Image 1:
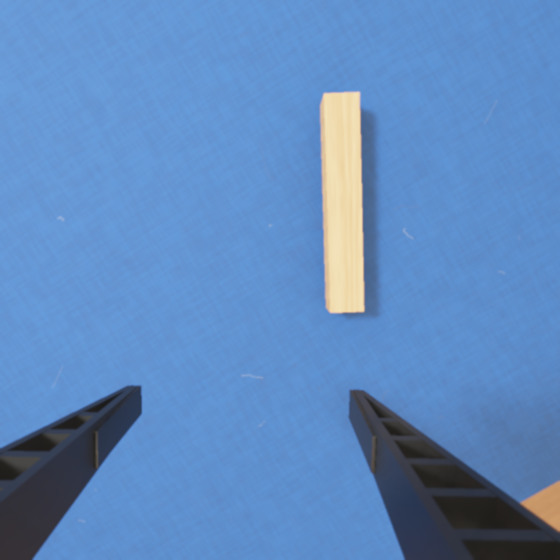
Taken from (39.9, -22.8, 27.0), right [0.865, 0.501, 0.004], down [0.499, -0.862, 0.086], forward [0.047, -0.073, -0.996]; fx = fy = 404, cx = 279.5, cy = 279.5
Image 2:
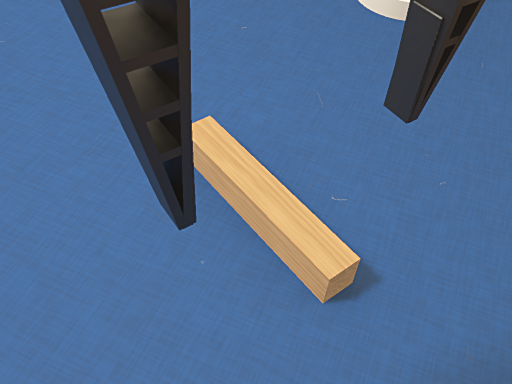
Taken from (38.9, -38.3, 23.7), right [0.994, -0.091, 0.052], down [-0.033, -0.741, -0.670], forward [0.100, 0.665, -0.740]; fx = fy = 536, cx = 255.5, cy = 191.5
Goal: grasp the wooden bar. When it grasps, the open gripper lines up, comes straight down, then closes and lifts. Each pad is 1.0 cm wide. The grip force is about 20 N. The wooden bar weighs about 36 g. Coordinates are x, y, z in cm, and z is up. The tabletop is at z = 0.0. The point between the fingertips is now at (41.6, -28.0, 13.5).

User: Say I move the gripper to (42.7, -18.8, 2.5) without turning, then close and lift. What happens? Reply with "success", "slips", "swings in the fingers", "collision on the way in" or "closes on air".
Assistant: closes on air

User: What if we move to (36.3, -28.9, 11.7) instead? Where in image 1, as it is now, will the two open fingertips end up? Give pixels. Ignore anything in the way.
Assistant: (24, 333) and (209, 337)

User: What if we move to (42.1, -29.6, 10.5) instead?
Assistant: (156, 410) and (325, 413)
